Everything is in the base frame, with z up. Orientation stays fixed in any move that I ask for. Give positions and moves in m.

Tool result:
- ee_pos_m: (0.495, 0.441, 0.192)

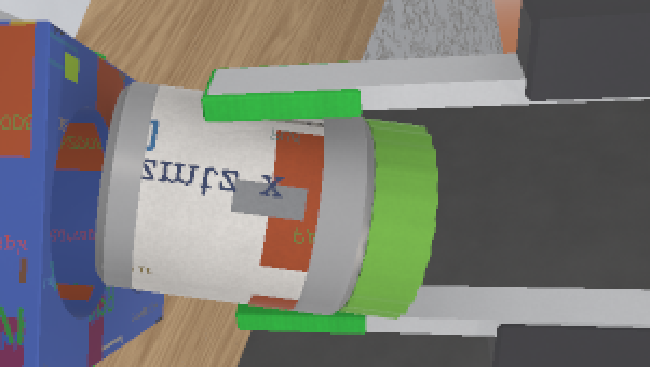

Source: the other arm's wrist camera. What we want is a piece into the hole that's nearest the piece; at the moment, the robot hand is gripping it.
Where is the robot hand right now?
(0.495, 0.441, 0.192)
